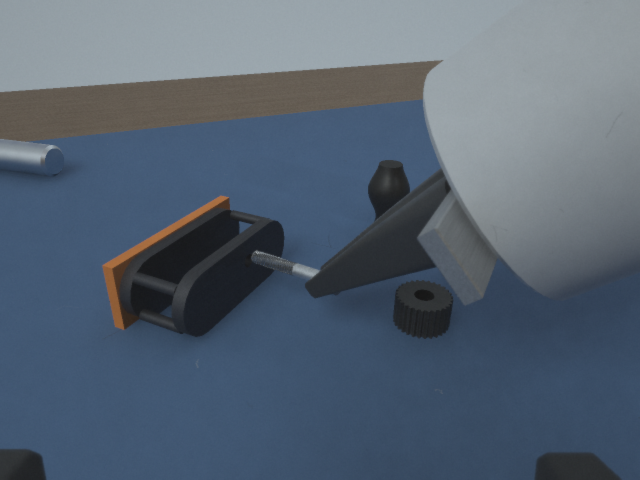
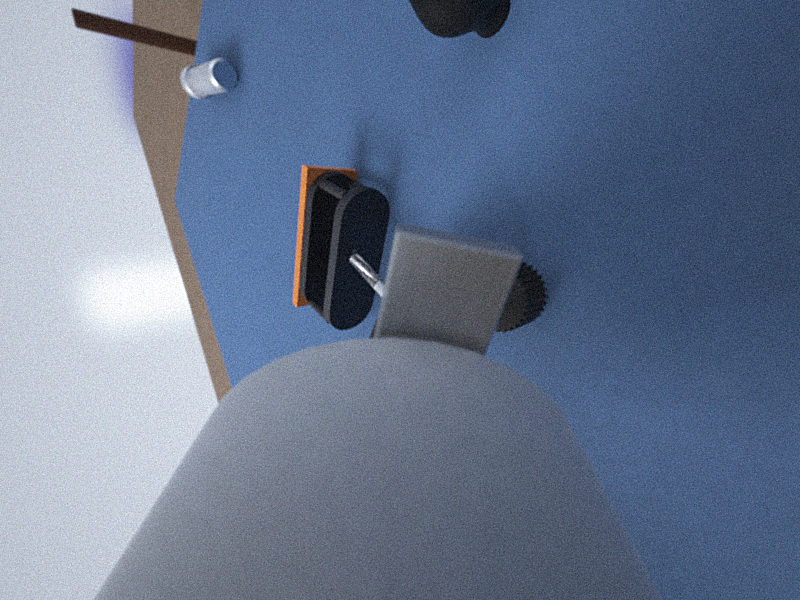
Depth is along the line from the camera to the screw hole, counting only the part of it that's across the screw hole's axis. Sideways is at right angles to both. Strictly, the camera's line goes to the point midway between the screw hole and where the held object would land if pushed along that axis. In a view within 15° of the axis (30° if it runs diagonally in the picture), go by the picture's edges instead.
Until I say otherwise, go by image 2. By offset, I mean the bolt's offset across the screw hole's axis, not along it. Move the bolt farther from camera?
Yes
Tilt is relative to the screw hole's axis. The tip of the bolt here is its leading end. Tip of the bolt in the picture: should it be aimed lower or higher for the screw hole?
lower
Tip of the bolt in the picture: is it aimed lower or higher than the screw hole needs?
higher
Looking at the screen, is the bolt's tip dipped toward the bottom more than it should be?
No
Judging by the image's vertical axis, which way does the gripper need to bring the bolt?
Up
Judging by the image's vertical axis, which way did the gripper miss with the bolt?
Down
